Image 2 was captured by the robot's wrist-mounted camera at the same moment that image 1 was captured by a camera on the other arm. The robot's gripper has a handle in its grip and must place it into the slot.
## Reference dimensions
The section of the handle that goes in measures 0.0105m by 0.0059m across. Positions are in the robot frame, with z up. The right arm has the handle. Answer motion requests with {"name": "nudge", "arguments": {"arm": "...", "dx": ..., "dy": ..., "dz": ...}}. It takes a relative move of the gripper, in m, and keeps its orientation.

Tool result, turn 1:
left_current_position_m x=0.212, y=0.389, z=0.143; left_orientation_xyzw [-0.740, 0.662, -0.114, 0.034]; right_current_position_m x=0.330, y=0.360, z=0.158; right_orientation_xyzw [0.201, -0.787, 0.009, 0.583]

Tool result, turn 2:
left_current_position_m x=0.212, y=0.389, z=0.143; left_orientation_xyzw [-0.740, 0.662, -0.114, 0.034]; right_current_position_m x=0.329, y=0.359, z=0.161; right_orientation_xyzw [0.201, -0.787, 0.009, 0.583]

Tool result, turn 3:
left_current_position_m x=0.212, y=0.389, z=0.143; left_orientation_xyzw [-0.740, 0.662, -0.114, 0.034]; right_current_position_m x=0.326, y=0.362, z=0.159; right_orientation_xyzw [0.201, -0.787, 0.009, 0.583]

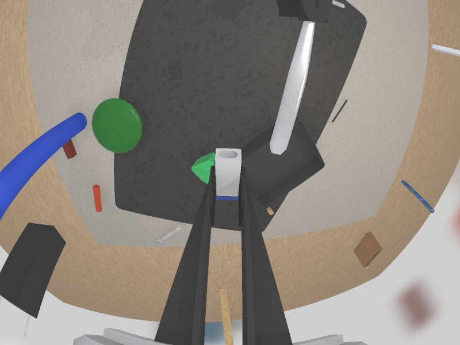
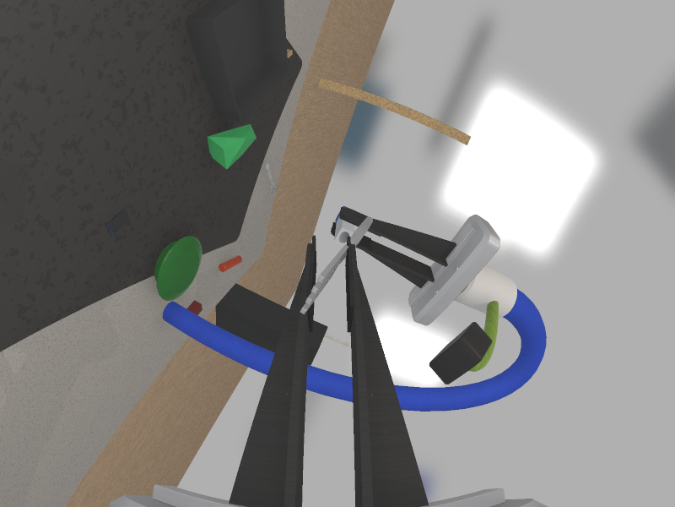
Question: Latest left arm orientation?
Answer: [-0.740, 0.662, -0.114, 0.034]
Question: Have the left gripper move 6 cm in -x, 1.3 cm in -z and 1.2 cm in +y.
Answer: {"name": "nudge", "arguments": {"arm": "left", "dx": -0.060, "dy": 0.012, "dz": -0.013}}
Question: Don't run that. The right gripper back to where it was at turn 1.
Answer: {"name": "nudge", "arguments": {"arm": "right", "dx": 0.004, "dy": -0.002, "dz": -0.001}}
